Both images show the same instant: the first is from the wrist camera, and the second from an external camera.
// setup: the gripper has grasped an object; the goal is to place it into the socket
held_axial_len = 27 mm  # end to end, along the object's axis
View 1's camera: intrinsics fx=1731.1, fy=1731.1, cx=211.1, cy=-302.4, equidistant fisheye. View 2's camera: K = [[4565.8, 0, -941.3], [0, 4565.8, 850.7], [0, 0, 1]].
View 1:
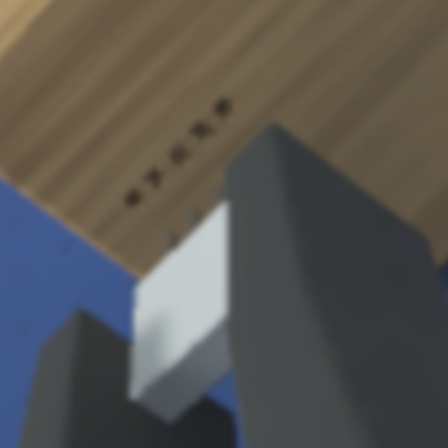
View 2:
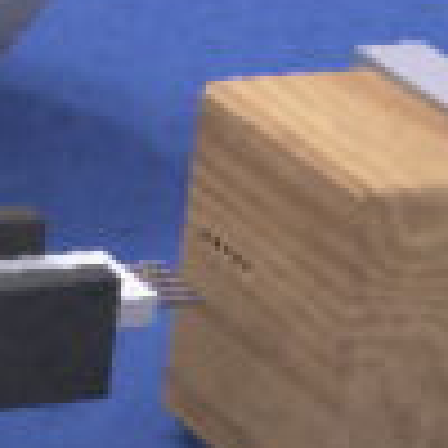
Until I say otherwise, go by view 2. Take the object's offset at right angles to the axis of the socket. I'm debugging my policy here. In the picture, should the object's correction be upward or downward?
Upward
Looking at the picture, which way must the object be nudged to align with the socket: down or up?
Up
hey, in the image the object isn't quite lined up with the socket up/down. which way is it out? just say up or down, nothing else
down
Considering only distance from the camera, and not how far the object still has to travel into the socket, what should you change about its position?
Move it farther from the camera
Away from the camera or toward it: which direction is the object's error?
Toward the camera.
